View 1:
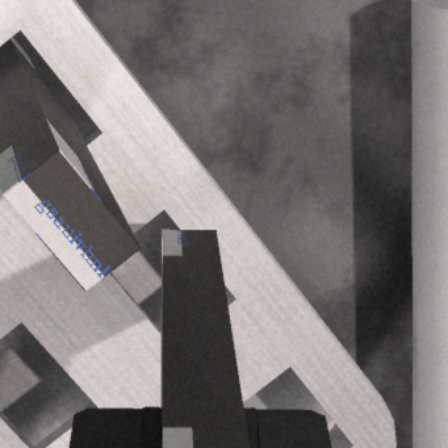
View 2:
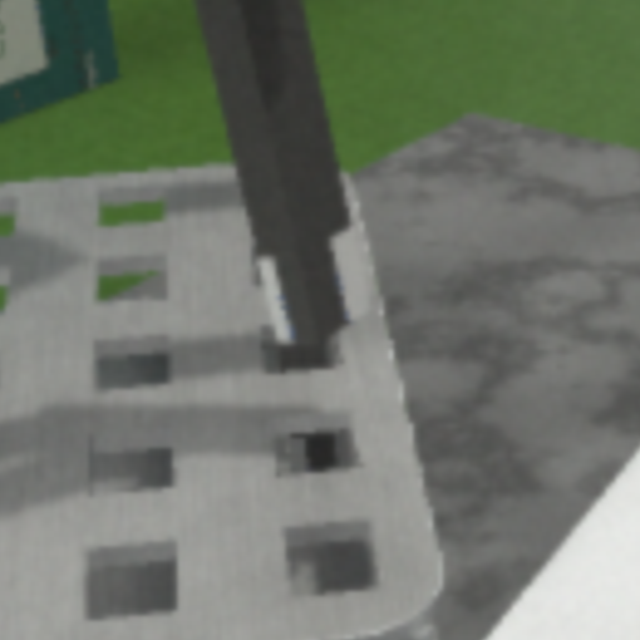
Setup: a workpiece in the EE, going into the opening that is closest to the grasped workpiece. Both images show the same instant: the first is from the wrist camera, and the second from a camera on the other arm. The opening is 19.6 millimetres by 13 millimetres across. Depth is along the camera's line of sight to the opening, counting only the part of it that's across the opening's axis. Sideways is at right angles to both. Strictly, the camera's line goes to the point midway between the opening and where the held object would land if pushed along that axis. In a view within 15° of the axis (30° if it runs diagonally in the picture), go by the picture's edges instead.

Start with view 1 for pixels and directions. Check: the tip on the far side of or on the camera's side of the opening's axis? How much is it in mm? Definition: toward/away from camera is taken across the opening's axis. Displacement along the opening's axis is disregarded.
Camera's side, 6 mm
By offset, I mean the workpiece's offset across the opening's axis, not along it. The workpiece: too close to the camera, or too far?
Too close
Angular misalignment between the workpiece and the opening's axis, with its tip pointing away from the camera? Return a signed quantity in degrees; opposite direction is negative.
6.5
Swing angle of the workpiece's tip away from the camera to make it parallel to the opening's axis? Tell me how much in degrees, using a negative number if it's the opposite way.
-6.5
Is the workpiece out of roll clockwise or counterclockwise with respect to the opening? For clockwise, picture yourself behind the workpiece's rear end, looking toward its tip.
Clockwise
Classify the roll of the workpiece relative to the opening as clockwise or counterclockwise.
Clockwise
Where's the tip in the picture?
[188, 277]
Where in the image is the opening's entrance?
[168, 280]
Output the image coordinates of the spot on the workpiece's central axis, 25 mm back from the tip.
[192, 335]
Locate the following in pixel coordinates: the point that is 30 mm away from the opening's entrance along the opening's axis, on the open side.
[207, 350]
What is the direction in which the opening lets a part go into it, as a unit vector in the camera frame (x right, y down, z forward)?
[-0.17, -0.36, 0.92]
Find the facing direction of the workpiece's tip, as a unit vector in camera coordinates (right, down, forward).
[0.00, -0.33, 0.94]
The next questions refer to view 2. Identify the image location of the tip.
[325, 326]
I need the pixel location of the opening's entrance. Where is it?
[314, 442]
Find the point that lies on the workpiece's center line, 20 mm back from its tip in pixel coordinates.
[295, 200]
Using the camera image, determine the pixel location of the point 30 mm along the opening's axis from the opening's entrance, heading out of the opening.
[295, 264]
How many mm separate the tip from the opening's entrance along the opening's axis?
17 mm
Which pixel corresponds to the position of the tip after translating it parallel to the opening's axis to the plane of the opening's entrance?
[335, 424]
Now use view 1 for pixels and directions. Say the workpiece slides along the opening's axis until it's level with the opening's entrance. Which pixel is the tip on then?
[167, 242]
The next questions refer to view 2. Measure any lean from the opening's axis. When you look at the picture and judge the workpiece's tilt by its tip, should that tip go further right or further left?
The tip should go further left.
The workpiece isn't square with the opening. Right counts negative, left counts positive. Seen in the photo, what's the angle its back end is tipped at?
6.9°
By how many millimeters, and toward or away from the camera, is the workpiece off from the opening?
5 mm away from the camera.
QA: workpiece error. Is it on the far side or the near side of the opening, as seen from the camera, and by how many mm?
Far side, 5 mm
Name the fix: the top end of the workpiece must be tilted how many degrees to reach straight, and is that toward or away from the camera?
7.4 degrees toward the camera
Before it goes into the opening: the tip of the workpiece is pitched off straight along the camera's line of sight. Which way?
Toward the lens
